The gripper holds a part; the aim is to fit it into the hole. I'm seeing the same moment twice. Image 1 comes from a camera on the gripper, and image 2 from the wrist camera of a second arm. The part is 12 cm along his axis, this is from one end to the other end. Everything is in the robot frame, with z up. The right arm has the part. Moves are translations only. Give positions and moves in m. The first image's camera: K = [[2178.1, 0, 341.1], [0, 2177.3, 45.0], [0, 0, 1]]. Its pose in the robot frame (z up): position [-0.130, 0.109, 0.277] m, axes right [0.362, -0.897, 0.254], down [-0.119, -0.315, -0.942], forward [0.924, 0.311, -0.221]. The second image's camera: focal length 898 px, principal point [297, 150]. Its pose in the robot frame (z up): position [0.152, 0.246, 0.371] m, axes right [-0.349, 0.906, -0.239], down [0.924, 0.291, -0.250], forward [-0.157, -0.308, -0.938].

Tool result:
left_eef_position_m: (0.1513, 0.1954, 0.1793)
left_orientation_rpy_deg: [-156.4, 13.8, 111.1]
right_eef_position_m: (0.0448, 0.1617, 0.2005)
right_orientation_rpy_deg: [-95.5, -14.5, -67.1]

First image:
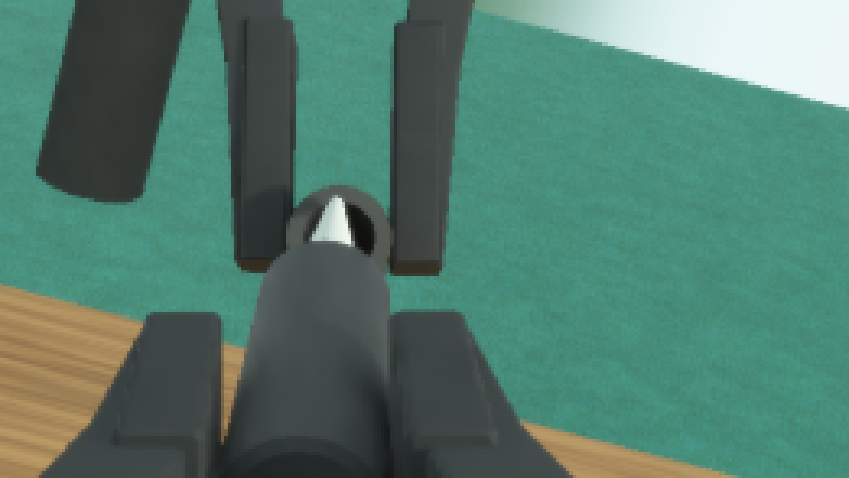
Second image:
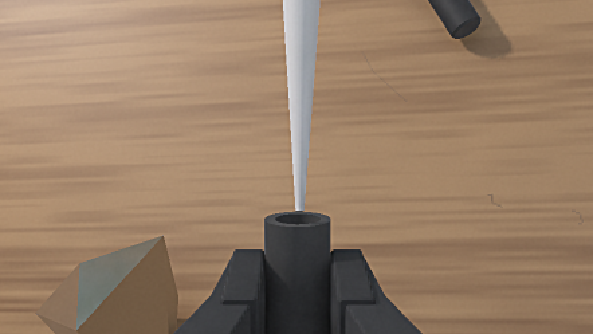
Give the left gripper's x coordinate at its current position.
0.1513
